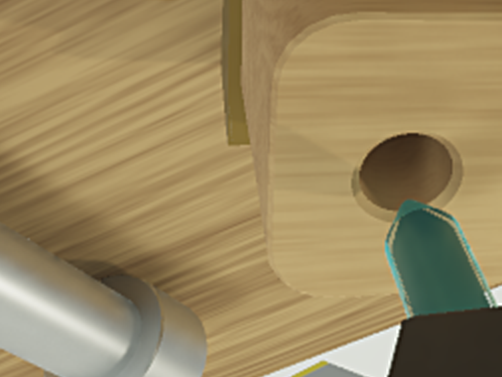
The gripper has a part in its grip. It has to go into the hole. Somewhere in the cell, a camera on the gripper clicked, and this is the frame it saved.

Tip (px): (409, 207)
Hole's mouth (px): (407, 178)
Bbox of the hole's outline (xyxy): [360, 138, 454, 216]
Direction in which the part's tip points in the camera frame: [-0.25, -0.46, 0.85]
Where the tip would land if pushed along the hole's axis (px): (406, 197)

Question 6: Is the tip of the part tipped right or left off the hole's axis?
Left

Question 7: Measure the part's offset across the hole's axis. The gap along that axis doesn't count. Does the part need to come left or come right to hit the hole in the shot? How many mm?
Right, 1.2 mm

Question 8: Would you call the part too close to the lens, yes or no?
No

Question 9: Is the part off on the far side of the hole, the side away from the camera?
Yes

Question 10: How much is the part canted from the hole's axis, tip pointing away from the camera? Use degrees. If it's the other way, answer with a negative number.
7

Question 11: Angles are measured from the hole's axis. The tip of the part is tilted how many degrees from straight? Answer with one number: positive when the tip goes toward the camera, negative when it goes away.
-7°
